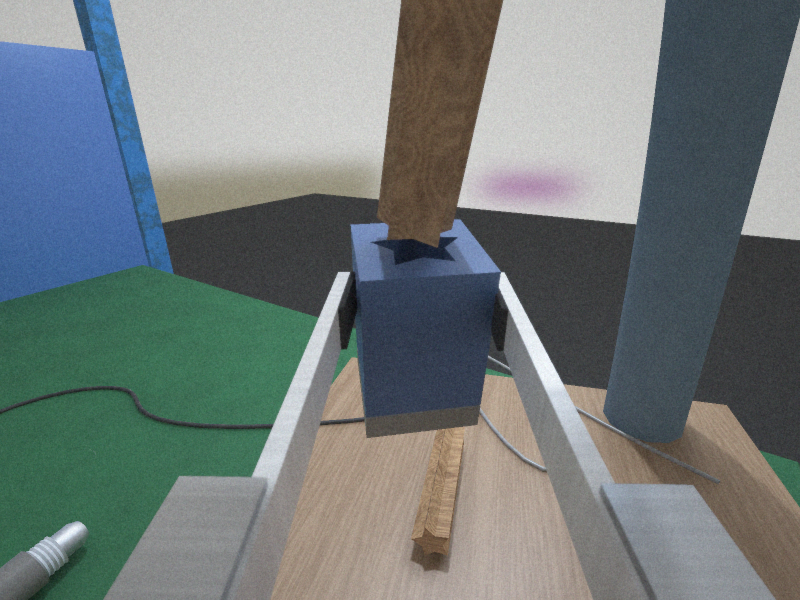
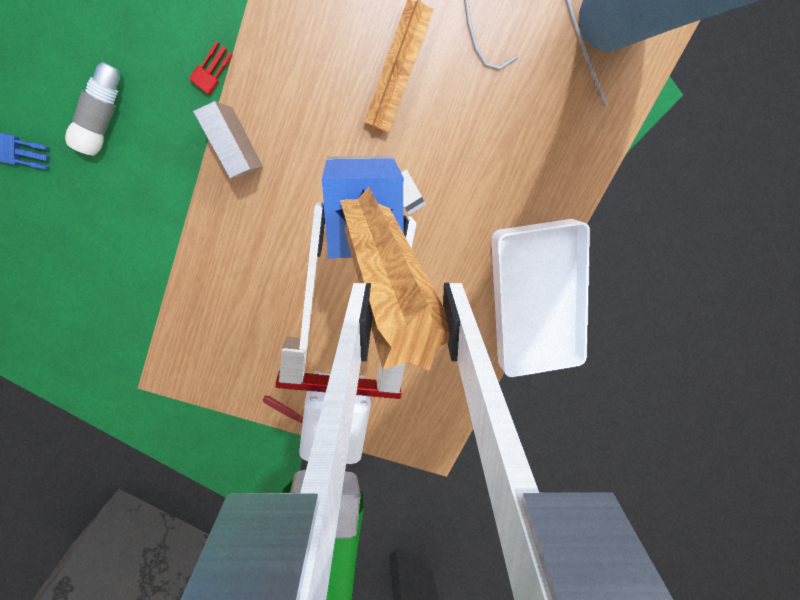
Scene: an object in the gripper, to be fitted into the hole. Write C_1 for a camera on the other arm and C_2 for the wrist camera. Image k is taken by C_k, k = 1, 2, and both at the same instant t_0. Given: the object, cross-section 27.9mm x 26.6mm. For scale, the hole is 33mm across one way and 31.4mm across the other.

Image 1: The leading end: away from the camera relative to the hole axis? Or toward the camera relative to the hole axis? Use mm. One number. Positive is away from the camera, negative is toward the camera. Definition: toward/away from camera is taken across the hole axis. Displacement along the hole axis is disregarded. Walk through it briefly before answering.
Image 1: leading end at (413, 228), hole at (417, 245)
Image 2: leading end at (363, 211), hole at (364, 219)
Let g be the gap along the axis, d the offset away from image 1's camera, and s the offset to the right in image 1
s ≈ -1.5 mm
In image 1 it looks 6.0 mm out along the axis: 0.91 g + 0.41 d = 6.0
In image 2 it looks -4.1 mm out along the axis: 0.3 g - 0.92 d + 0.26 s = -4.1
Solving: g = 4.2 mm, d = 5.4 mm
Answer: 5.4

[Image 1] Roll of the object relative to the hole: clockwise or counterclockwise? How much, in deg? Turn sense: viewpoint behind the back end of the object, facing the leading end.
clockwise, 13 degrees

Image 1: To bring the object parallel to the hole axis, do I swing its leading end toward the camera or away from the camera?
toward

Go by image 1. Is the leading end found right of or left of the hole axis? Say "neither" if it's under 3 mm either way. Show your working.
Leading end at (413, 228), hole at (417, 245)
Gap along the axis ≈ 4.2 mm
Pushed straight in, it lands at (413, 239)
Its miss has a component of 4.2 px left
Scale that way ≈ 2.79 px/mm
Offset = 4.2 / 2.79 = 1.5 mm
Answer: neither

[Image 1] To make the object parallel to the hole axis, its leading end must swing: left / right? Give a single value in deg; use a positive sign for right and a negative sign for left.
7
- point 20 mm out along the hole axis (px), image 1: (419, 189)
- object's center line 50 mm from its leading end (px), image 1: (440, 73)
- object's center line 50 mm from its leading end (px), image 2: (379, 251)
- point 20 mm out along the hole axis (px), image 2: (365, 231)
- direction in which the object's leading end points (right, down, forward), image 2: [-0.21, -0.53, 0.82]
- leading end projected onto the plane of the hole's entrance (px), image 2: (363, 209)
